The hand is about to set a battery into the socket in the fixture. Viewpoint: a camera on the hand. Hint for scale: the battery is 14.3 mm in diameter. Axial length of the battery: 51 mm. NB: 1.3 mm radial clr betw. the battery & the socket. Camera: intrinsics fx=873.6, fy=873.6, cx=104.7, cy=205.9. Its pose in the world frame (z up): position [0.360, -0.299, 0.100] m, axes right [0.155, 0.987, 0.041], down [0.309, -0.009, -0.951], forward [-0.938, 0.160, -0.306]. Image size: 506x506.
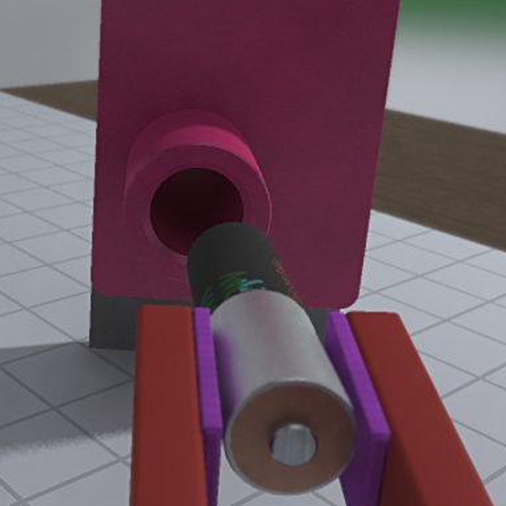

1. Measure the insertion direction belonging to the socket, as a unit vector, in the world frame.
[-0.98, 0.20, 0.00]
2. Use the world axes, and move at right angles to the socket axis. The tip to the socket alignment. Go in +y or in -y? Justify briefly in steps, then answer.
Move right ≈ -4.1 mm, along [0.20, 0.95, 0.26]
Move away from the camera ≈ -3.0 mm, along [0.05, 0.25, -0.97]
y: -4.1 × 0.95 + -3.0 × 0.25 = -4.6 mm
Answer: -y
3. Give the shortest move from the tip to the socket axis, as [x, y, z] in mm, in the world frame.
[-1.0, -4.6, 1.8]
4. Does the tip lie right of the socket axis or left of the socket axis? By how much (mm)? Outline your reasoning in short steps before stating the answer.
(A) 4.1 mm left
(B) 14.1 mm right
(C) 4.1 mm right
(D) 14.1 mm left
Tip at x=231, y=263, socket at x=196, y=215
Gap along the axis ≈ 18.4 mm
Pushed straight in, it lands at x=222, y=226
Its miss has a component of 22.9 px right
Scale that way ≈ 5.63 px/mm
Offset = 22.9 / 5.63 = 4.1 mm
Answer: C
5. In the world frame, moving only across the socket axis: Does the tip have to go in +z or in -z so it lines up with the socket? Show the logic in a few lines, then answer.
Move right ≈ -4.1 mm, along [0.20, 0.95, 0.26]
Move away from the camera ≈ -3.0 mm, along [0.05, 0.25, -0.97]
z: -4.1 × 0.26 + -3.0 × -0.97 = 1.8 mm
Answer: +z
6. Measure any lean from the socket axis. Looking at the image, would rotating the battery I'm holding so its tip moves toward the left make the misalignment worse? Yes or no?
Yes
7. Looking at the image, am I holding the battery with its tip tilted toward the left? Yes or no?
Yes
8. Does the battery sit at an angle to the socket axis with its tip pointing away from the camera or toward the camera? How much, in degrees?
toward, 1°
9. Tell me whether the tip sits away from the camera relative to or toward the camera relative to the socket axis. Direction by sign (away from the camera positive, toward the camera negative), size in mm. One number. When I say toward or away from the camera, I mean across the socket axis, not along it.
+3.0
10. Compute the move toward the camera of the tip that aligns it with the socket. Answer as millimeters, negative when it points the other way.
+3.0
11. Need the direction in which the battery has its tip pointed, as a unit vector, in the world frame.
[-0.99, 0.17, 0.00]
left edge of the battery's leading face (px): x=187, y=272
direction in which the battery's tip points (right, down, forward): [0.01, -0.31, 0.95]
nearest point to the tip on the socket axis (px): x=202, y=251
